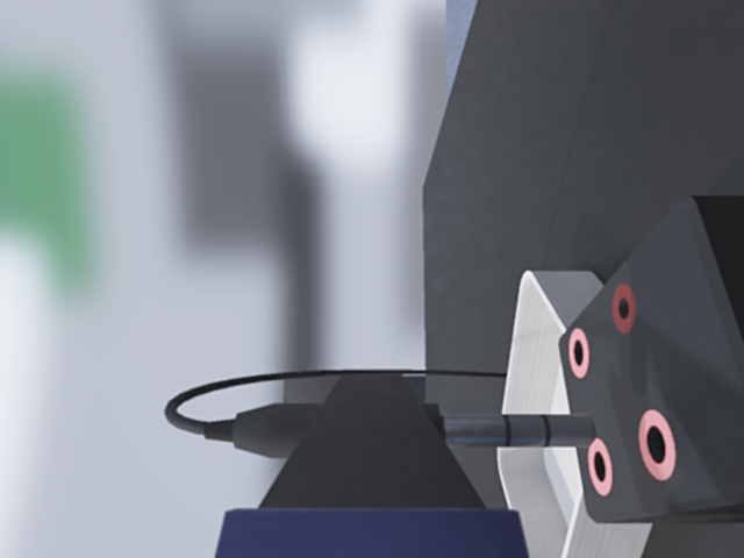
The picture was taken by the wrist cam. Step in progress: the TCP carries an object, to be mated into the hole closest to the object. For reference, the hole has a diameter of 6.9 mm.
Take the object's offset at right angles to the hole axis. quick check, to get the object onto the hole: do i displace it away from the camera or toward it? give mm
toward the camera, 6 mm
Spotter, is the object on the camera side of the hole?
No
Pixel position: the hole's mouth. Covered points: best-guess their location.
(656, 444)
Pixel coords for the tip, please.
(591, 430)
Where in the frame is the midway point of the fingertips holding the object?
(372, 405)
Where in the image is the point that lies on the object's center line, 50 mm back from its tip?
(335, 430)
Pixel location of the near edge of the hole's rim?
(666, 444)
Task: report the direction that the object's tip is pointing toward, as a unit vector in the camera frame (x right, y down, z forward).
[1.00, 0.00, 0.00]
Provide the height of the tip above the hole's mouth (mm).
9 mm
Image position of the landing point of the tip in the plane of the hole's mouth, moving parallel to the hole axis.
(638, 430)
